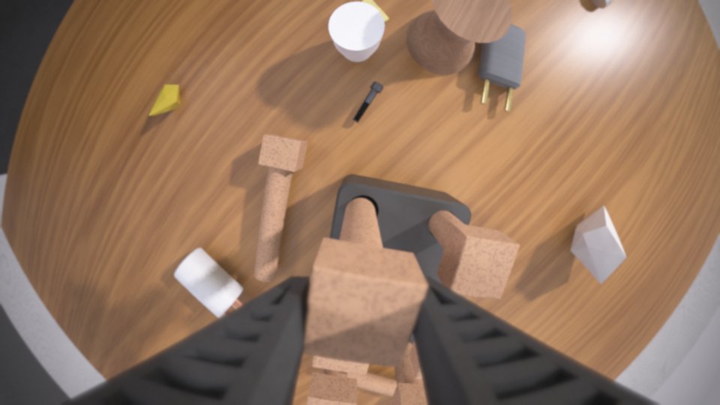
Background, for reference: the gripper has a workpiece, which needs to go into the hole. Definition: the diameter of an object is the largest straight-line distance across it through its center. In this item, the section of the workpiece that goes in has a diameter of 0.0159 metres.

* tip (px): [360, 212]
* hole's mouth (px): [363, 210]
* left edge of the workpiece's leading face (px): [345, 212]
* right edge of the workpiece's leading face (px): [375, 212]
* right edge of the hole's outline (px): [378, 210]
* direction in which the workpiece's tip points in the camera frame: [0.00, -0.21, 0.98]
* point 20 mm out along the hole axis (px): [363, 220]
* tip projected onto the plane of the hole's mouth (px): [360, 211]
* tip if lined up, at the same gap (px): [363, 211]
